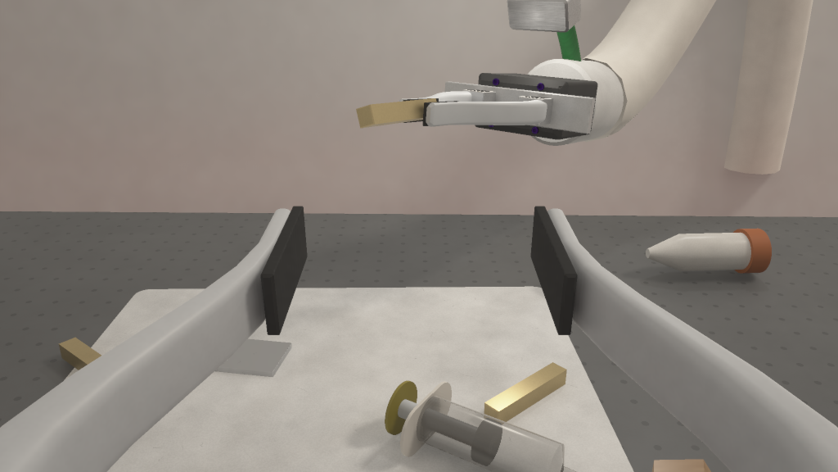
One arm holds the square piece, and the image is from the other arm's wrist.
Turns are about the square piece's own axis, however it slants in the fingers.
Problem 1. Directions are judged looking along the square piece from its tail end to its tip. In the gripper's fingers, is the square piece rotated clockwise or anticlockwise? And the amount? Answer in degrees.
clockwise, 19 degrees
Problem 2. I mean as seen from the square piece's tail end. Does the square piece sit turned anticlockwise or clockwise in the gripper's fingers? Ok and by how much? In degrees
clockwise, 19 degrees
